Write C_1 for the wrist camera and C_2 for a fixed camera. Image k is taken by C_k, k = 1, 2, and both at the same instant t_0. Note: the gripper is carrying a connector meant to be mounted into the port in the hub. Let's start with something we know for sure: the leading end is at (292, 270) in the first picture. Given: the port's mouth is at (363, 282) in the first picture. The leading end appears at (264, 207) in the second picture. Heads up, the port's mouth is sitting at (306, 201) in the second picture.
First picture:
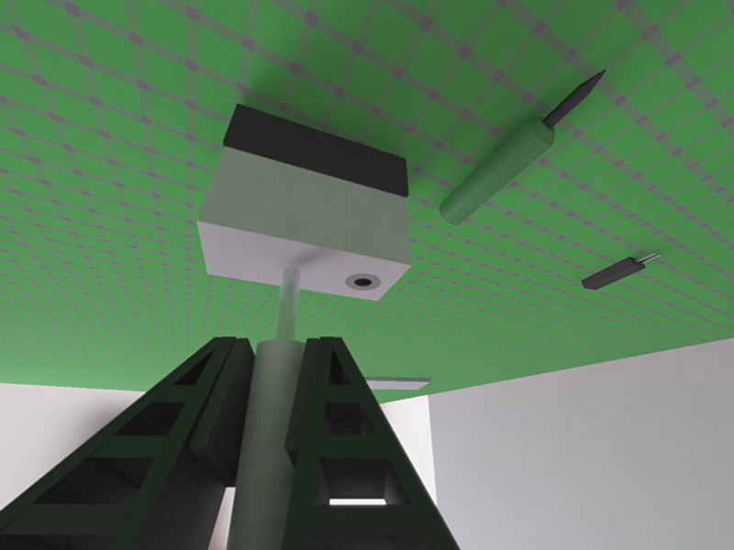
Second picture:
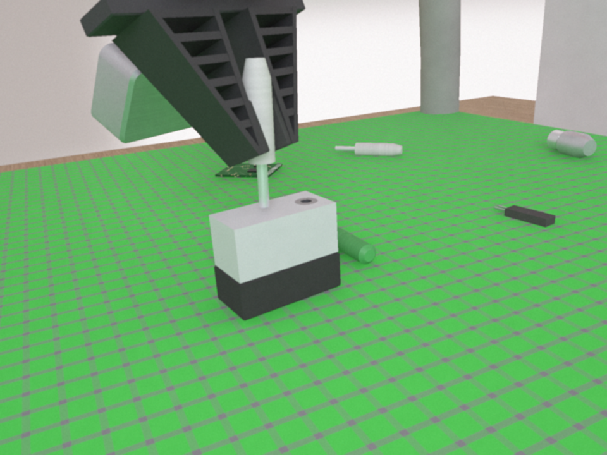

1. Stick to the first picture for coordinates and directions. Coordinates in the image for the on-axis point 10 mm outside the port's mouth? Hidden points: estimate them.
(362, 319)

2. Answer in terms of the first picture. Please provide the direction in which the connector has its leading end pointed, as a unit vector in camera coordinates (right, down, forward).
[-0.04, -0.87, 0.49]

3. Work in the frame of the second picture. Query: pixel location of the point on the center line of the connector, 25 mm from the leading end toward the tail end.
(260, 143)

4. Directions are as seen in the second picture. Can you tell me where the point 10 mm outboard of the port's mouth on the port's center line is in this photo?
(304, 177)

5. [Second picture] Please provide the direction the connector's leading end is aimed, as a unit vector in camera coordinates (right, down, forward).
[0.04, 0.94, 0.33]

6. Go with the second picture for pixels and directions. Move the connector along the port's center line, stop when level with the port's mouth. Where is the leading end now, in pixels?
(264, 210)

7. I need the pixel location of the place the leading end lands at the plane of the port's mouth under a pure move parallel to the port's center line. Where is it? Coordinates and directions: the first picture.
(292, 266)

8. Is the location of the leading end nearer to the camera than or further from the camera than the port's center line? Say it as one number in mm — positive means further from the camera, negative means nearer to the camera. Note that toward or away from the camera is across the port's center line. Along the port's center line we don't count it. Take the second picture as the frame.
-7.6

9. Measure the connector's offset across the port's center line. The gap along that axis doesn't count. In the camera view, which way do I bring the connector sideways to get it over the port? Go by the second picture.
To the right

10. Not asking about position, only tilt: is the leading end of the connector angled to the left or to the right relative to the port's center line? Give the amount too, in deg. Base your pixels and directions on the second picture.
1° left

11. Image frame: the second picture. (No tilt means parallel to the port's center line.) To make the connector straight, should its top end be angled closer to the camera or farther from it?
It should be angled closer to the camera.
